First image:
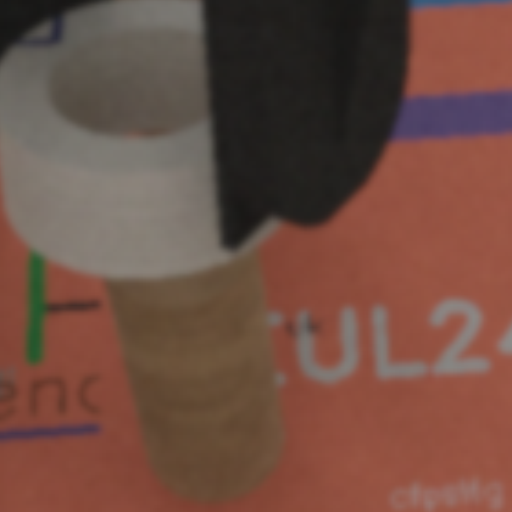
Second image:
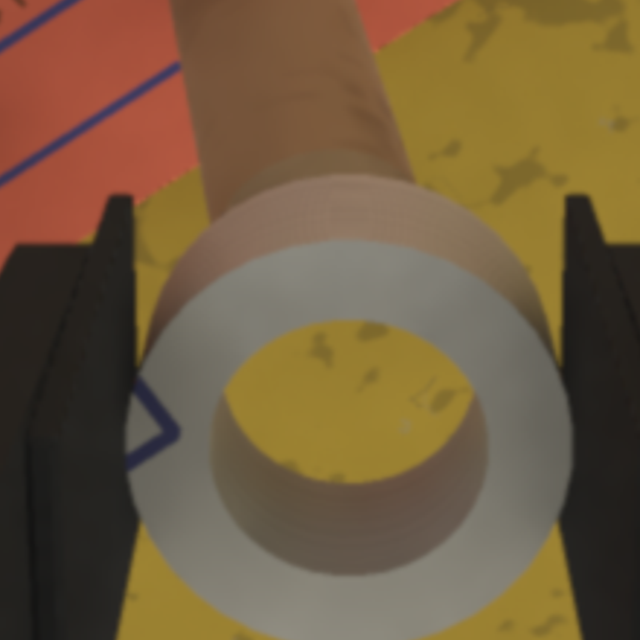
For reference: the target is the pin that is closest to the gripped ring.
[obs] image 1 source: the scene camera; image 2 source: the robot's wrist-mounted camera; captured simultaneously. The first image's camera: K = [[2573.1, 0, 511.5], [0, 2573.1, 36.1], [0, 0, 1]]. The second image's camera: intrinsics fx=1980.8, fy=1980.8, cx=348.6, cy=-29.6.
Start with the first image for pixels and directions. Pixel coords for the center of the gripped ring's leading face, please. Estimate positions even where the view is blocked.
(153, 185)
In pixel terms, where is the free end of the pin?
(174, 227)
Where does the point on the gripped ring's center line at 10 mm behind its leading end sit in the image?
(145, 100)
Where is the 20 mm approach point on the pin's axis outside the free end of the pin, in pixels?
(153, 115)
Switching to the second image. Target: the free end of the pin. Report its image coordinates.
(326, 254)
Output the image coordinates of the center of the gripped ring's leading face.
(349, 366)
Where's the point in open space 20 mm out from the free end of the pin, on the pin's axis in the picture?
(377, 451)
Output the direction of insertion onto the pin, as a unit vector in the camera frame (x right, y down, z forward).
[-0.17, -0.51, 0.84]
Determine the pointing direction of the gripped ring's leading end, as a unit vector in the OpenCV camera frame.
[0.00, -0.23, 0.97]
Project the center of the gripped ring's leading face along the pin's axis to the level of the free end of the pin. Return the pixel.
(325, 272)
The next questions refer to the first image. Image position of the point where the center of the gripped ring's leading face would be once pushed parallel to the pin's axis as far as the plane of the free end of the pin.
(164, 240)
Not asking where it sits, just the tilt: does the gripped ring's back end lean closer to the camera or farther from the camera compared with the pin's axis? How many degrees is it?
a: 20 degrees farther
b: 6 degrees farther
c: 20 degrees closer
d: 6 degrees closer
a
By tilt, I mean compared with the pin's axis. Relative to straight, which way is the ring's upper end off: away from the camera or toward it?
Its upper end is off away from the camera.
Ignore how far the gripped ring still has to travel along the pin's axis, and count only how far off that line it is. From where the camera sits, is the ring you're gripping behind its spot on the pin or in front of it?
In front
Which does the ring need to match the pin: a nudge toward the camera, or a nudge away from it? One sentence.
It needs a nudge away from the camera.
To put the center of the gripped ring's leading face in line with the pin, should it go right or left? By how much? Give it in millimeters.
Right, 1.2 mm
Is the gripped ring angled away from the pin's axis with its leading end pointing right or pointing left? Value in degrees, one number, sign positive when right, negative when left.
-4
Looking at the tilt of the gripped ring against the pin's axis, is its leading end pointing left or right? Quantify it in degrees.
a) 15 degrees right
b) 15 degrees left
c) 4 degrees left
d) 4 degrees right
c
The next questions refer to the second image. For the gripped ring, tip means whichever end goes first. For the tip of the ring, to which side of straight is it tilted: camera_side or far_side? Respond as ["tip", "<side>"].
["tip", "far_side"]
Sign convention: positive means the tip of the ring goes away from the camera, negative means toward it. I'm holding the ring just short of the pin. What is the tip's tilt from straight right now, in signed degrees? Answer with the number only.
19
